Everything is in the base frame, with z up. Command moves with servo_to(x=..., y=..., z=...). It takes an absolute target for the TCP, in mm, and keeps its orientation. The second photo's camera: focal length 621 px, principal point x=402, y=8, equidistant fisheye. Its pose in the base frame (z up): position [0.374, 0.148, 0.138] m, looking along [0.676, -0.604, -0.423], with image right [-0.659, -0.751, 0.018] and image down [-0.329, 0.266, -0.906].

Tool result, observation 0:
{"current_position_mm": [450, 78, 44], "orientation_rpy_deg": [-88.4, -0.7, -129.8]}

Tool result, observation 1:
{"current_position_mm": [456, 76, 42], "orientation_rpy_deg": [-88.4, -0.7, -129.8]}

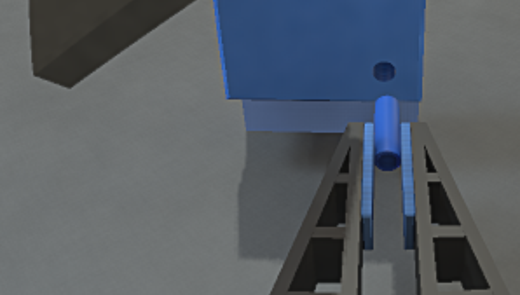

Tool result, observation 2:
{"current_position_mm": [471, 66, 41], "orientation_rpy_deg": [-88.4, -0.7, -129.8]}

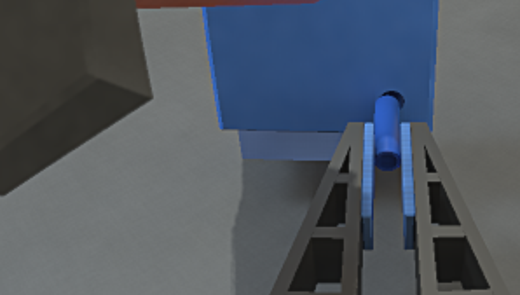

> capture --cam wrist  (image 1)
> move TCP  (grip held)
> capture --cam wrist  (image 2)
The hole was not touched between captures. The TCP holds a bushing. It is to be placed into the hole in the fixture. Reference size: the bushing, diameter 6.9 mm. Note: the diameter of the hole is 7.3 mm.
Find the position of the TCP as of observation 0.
[450, 78, 44]
